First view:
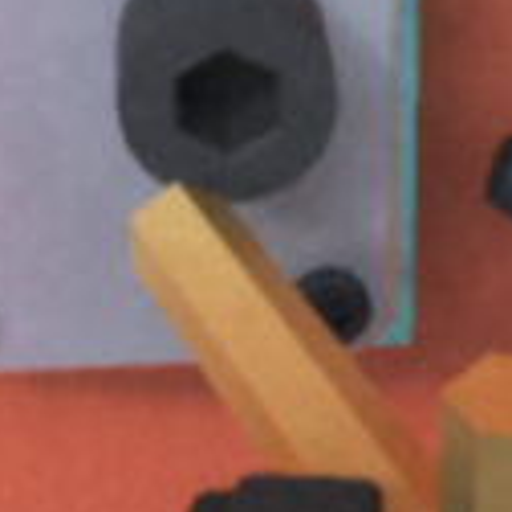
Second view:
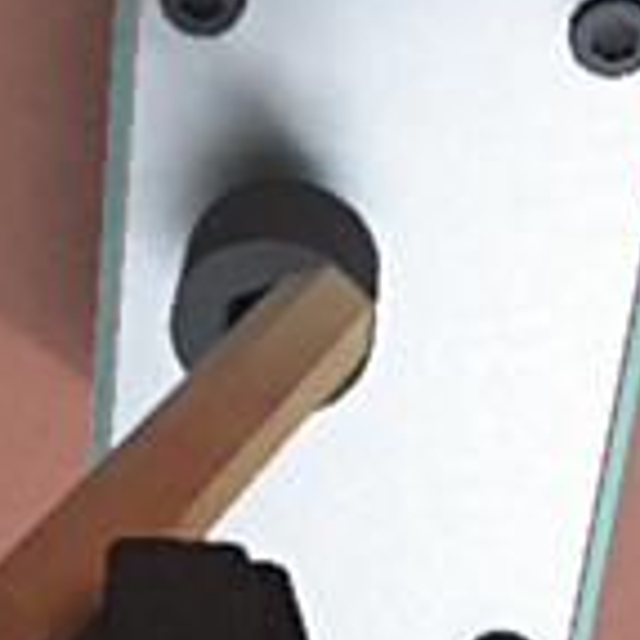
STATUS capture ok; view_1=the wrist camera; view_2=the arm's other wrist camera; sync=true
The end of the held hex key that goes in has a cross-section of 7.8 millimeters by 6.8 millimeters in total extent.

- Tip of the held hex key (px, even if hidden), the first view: (175, 229)
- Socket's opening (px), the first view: (228, 105)
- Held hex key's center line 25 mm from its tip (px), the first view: (319, 424)
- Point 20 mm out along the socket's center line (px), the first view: (242, 247)
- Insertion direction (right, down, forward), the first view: [-0.14, -0.48, 0.87]
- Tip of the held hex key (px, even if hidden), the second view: (327, 311)
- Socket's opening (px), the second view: (271, 332)
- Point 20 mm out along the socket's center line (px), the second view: (245, 480)
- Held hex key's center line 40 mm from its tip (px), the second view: (58, 600)
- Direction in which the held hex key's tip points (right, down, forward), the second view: [0.49, -0.39, 0.78]
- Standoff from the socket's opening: 6.5 mm
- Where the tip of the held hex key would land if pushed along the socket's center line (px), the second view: (333, 268)
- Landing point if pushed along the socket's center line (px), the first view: (173, 184)
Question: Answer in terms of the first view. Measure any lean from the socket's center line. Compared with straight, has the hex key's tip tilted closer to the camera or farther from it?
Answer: Closer to the camera.
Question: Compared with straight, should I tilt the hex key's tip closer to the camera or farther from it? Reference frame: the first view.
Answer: Farther from the camera.
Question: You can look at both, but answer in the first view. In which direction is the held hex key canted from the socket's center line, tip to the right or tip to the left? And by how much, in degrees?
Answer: Left, 18.4°
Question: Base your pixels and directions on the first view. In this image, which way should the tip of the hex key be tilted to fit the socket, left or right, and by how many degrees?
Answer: Right, 18.4 degrees
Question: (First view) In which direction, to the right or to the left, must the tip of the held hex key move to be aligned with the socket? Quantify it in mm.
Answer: Right, 4.2 mm
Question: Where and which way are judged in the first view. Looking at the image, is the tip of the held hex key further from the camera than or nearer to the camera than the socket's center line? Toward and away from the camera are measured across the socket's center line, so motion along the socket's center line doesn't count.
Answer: Further
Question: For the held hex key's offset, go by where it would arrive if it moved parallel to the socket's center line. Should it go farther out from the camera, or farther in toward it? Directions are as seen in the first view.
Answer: Farther in toward the camera, 5.8 mm.
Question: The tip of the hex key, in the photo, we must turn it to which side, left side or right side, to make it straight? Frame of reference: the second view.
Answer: left
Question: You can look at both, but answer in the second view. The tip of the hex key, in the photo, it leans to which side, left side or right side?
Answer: right
